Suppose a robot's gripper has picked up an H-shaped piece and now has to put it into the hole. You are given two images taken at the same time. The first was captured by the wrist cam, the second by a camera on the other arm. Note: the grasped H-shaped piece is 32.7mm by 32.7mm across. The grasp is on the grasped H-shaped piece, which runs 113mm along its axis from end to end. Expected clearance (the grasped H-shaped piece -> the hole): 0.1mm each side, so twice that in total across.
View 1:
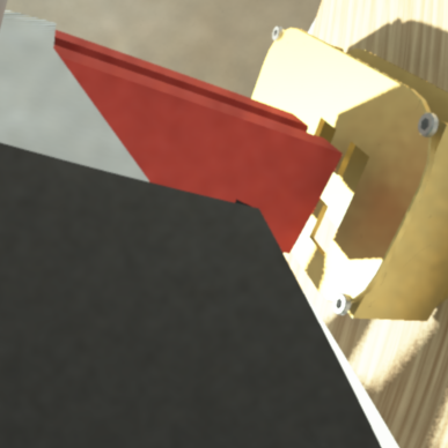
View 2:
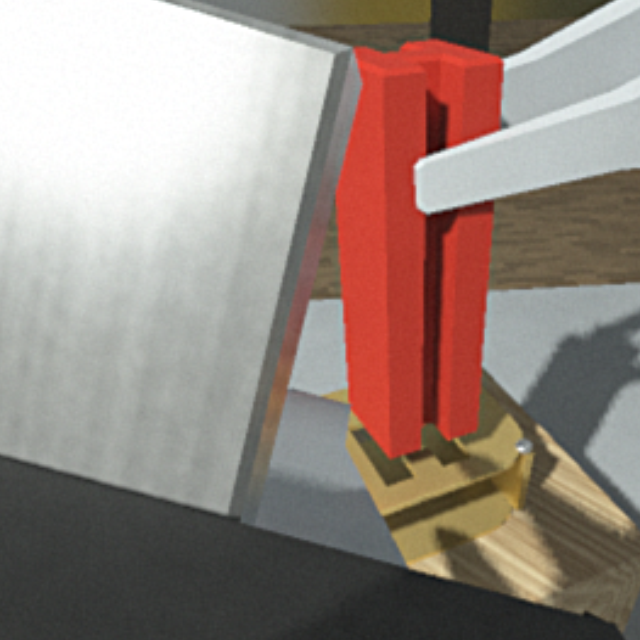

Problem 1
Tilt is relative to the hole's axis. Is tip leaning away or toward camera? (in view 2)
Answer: toward

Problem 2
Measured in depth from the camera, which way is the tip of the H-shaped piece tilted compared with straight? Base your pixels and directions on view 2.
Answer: Toward the camera

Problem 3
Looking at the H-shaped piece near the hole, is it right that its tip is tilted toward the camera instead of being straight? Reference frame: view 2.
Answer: Yes

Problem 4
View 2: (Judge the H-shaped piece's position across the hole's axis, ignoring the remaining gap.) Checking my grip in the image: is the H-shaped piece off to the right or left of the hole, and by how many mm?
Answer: Right, 1 mm
